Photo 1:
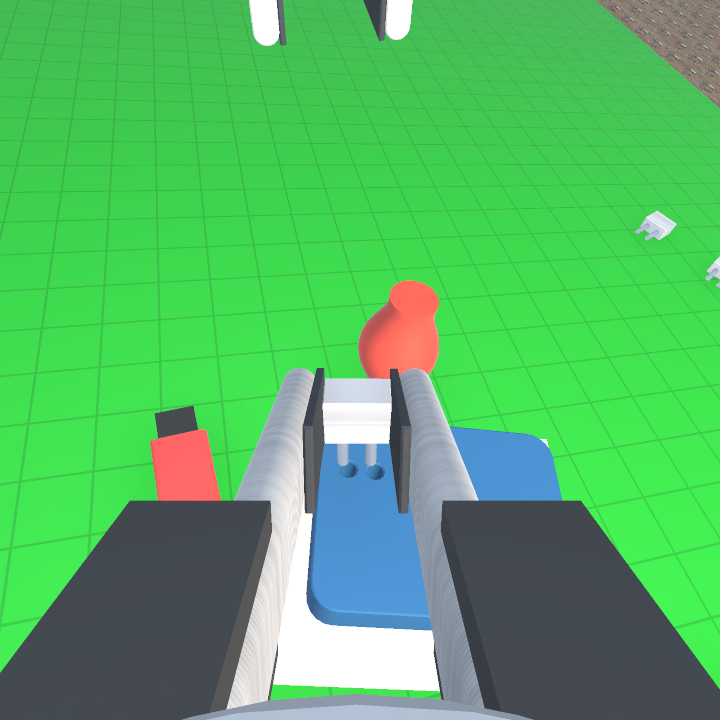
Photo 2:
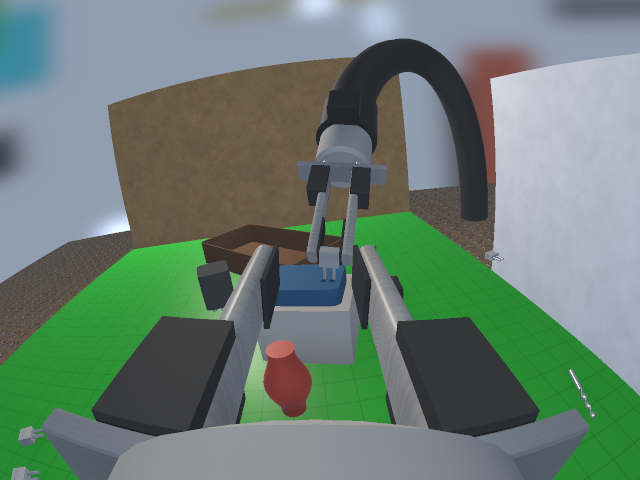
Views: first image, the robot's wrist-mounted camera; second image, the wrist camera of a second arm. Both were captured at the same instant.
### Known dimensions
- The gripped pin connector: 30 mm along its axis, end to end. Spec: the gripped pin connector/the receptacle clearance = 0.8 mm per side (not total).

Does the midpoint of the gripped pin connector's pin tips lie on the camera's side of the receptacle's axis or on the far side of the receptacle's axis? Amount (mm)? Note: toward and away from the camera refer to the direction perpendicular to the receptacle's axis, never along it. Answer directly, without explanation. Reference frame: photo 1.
Far side, 0.6 mm

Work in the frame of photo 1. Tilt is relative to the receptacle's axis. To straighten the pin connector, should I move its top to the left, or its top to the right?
Top to the right

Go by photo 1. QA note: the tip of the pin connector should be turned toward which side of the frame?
Left

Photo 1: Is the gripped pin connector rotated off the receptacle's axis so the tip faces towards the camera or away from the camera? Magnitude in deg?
Towards, 6°

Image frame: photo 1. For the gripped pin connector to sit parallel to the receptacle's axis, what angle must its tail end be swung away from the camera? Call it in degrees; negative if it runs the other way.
-6

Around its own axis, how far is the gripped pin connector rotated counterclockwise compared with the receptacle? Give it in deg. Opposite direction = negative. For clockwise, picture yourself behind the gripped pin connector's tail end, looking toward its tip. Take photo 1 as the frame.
1

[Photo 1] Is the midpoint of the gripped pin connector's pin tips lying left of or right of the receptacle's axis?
Left

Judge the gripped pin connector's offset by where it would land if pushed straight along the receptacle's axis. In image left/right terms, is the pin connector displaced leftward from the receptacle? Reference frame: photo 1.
Yes
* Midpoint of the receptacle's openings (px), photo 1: (362,469)
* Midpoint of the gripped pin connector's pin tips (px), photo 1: (356,461)
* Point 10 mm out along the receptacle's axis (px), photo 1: (367,454)
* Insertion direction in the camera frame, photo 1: [-0.15, 0.60, 0.79]
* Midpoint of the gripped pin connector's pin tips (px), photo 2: (329,278)
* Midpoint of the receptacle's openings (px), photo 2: (327,280)
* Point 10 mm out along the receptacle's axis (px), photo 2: (326,270)
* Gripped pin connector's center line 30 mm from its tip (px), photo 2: (329,249)
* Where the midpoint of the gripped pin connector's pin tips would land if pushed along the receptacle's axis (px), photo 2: (329,281)
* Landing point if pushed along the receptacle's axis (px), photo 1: (355,465)

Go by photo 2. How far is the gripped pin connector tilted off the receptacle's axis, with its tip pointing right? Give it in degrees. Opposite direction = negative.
-6

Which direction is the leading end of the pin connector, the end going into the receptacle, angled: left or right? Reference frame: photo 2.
left
